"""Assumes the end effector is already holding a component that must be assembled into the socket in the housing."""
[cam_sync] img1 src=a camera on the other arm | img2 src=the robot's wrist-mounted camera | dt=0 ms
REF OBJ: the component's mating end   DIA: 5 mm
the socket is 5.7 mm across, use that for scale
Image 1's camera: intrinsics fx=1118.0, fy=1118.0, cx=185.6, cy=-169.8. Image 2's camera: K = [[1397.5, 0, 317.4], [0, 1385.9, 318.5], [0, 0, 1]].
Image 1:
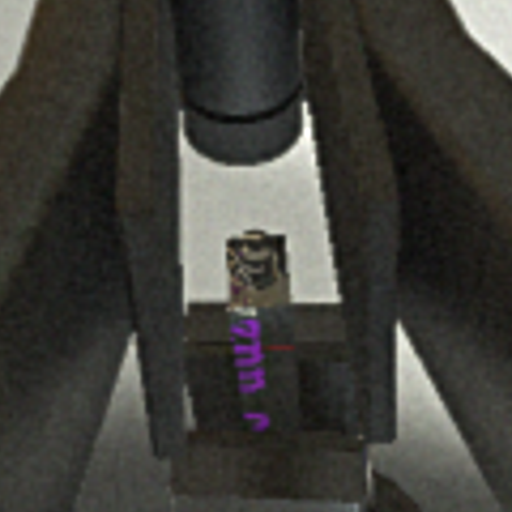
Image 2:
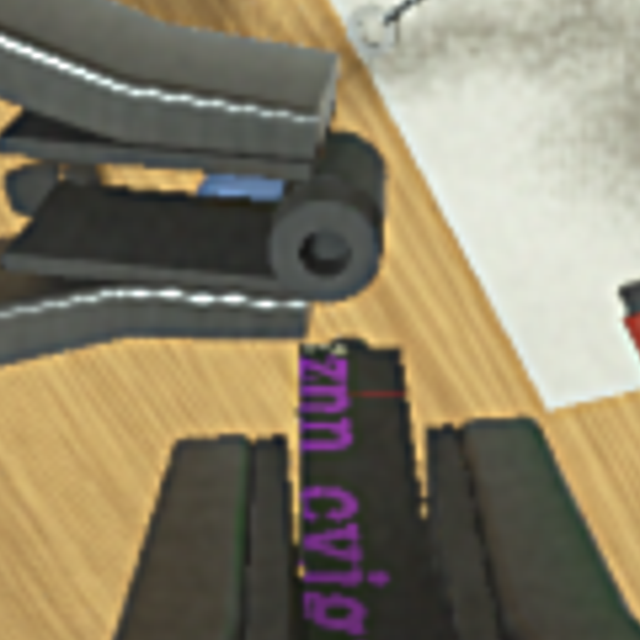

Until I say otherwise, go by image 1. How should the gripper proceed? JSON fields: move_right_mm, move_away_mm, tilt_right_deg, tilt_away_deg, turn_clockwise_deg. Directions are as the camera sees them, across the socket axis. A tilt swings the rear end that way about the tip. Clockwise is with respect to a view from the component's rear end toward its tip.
{"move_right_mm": -0.2, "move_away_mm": -3.4, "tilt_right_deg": -1, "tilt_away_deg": -5, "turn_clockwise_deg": 0}
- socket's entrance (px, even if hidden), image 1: (243, 122)
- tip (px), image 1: (255, 244)
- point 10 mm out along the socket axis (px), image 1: (249, 192)
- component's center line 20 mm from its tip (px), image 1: (265, 342)
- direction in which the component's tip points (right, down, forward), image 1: [-0.10, -0.81, -0.58]
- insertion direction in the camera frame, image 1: [-0.08, -0.86, -0.50]
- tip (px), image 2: (346, 353)
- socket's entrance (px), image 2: (325, 254)
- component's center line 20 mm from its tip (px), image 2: (355, 469)
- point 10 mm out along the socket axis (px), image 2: (318, 295)
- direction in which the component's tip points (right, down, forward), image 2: [-0.02, -0.45, 0.89]
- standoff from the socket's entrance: 22 mm
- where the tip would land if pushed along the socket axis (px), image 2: (357, 254)
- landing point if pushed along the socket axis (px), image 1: (243, 98)
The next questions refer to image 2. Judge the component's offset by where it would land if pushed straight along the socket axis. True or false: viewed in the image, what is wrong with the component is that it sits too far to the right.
True
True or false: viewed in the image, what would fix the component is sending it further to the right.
False
